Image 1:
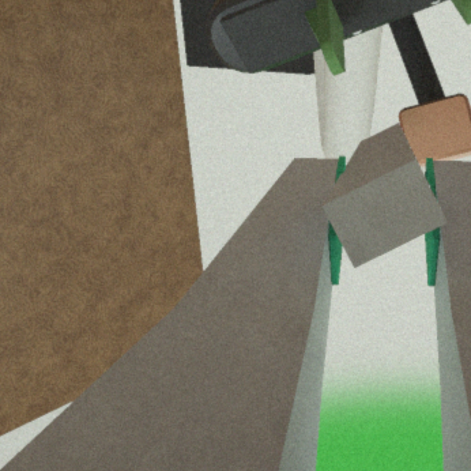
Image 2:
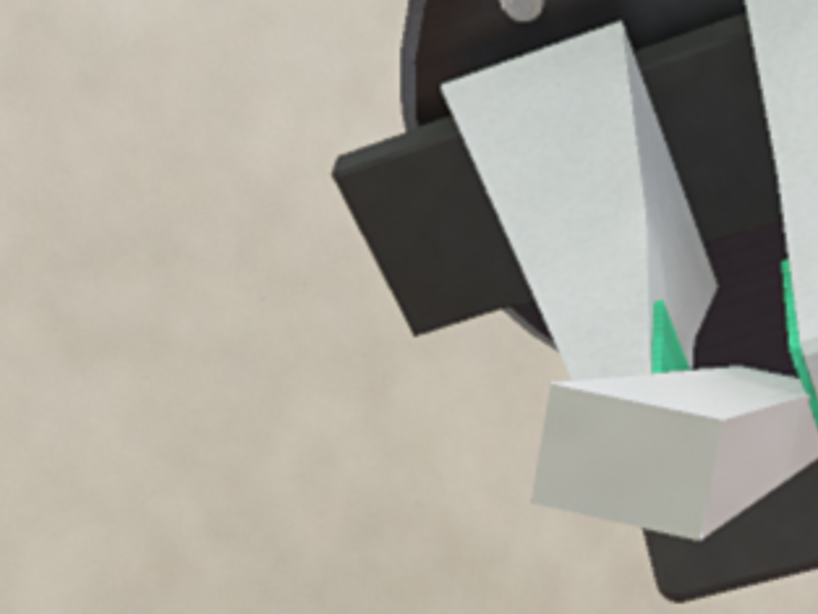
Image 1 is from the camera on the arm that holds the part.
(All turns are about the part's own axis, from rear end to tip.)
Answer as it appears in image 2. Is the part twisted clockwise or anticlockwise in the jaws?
clockwise

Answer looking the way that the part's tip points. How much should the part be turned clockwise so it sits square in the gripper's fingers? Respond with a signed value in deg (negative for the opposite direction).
+28

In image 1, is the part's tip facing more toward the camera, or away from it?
away
